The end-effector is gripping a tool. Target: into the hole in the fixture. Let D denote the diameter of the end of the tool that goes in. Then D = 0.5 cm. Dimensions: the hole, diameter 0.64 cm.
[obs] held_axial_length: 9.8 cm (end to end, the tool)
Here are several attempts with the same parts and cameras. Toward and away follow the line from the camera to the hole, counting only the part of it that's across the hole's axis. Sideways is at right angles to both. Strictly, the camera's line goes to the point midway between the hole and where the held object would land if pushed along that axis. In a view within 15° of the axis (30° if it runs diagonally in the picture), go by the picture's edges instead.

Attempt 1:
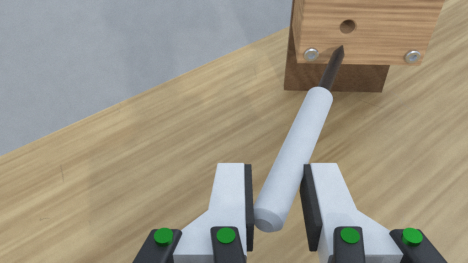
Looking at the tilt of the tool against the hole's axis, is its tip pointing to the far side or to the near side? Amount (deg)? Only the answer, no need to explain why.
far side, 9°

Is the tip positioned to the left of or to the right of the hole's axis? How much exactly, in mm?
left, 4 mm

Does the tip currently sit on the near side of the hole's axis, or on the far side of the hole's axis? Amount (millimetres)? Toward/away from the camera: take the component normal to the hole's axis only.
far side, 7 mm
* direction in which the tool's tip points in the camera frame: [0.39, -0.63, 0.67]
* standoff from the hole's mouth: 0 mm

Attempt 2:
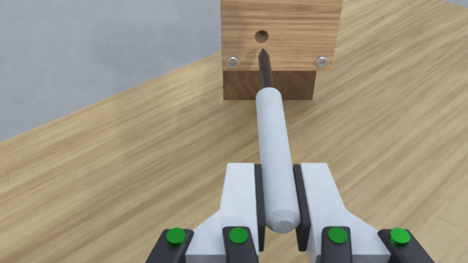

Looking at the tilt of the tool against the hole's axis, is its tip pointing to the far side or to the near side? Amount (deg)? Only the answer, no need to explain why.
0°

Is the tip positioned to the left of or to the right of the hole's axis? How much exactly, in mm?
0 mm

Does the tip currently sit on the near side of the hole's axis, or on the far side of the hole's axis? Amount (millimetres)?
0 mm
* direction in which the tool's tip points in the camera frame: [0.00, -0.63, 0.77]
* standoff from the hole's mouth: 12 mm

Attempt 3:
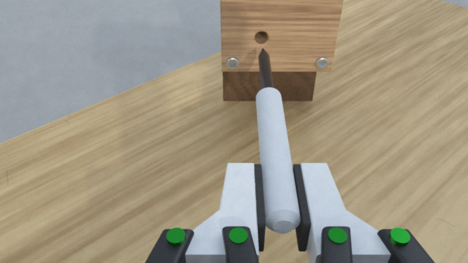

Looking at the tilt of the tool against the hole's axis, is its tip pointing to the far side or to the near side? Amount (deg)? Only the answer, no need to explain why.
0°

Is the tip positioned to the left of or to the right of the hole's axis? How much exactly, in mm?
0 mm

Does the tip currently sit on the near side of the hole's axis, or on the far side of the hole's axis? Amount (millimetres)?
0 mm
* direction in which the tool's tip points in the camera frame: [0.00, -0.63, 0.77]
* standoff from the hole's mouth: 11 mm

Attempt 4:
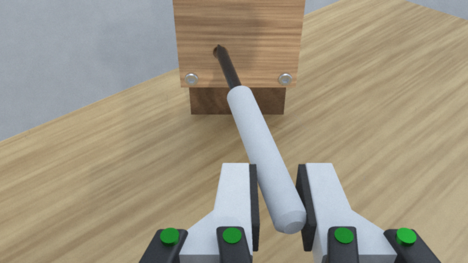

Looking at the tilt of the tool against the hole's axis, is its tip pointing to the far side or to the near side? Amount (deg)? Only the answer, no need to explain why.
near side, 1°

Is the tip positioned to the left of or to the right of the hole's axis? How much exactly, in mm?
left, 1 mm

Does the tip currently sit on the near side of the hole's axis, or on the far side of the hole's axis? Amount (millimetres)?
near side, 4 mm
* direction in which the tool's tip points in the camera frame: [-0.23, -0.65, 0.73]
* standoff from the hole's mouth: 0 mm

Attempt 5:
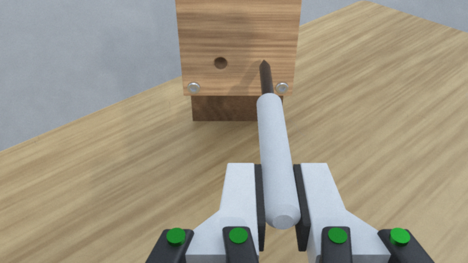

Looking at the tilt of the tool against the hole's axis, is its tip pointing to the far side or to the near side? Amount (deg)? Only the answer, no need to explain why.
far side, 3°

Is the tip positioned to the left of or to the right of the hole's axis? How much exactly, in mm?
right, 20 mm

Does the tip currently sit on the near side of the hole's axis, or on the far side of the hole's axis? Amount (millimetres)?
near side, 4 mm
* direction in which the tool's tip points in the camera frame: [0.01, -0.57, 0.82]
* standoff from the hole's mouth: 6 mm

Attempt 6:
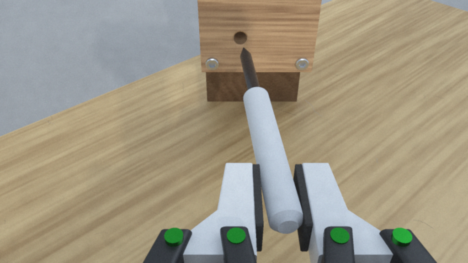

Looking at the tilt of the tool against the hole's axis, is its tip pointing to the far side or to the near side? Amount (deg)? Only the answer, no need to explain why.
near side, 1°

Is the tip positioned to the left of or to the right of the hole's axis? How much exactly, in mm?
right, 1 mm

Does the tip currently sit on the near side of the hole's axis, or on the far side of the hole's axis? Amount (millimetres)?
0 mm
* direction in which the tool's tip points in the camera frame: [-0.10, -0.64, 0.76]
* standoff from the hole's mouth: 10 mm

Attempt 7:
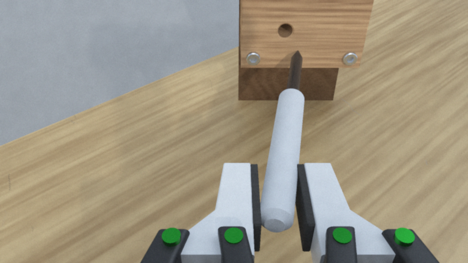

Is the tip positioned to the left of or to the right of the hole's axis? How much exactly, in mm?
right, 3 mm

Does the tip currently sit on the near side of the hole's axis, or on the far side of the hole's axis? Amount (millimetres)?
far side, 11 mm
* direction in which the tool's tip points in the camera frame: [0.18, -0.62, 0.76]
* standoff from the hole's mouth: 0 mm

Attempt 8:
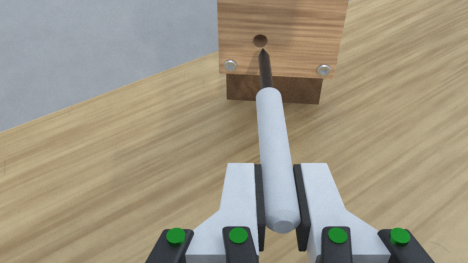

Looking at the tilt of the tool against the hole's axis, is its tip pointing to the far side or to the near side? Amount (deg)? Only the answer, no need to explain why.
far side, 3°

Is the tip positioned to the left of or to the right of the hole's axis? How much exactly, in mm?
right, 2 mm

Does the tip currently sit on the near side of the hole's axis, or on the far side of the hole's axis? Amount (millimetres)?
far side, 2 mm
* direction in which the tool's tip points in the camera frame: [0.00, -0.63, 0.77]
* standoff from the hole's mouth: 2 mm
